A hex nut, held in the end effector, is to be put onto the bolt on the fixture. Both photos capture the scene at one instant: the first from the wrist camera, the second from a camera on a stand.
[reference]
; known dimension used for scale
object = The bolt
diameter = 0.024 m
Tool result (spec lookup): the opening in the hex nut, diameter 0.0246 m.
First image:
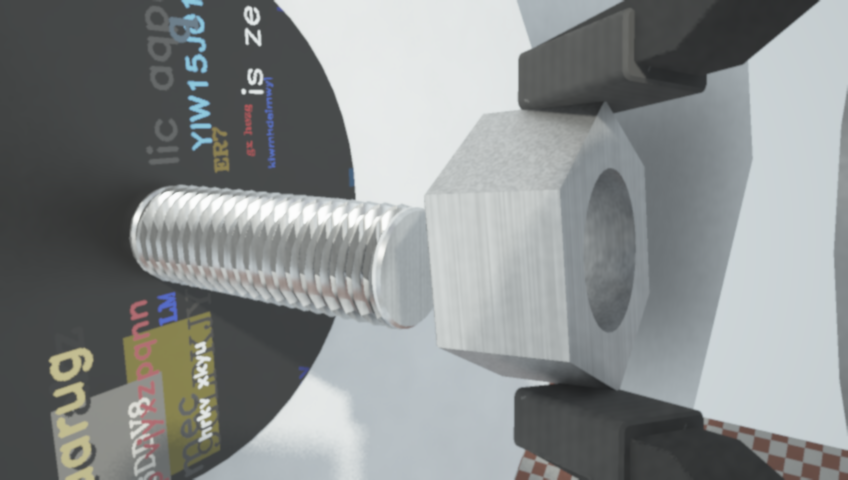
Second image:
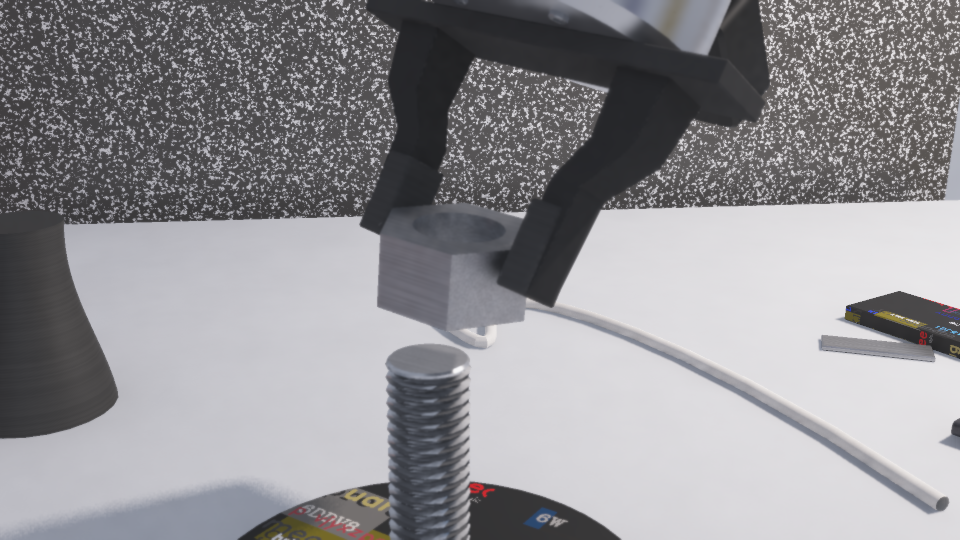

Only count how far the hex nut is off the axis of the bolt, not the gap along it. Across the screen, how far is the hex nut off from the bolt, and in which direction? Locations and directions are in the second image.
7.0 mm to the right
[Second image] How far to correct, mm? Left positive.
7.0 mm
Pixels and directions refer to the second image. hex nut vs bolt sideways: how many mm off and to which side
7.0 mm, right
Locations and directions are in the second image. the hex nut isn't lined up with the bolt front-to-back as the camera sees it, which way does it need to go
back, away from the camera
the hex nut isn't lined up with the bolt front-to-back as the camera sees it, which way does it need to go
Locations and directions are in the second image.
back, away from the camera
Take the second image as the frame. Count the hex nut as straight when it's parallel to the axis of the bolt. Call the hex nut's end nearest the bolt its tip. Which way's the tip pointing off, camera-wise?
Away from the camera.
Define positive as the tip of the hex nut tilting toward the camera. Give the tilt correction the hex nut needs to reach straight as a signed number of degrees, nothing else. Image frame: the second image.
4
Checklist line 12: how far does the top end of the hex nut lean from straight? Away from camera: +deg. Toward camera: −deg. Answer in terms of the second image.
-4°
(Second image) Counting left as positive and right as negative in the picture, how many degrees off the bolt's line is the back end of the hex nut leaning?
-4°
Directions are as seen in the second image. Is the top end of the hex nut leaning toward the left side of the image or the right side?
Right side
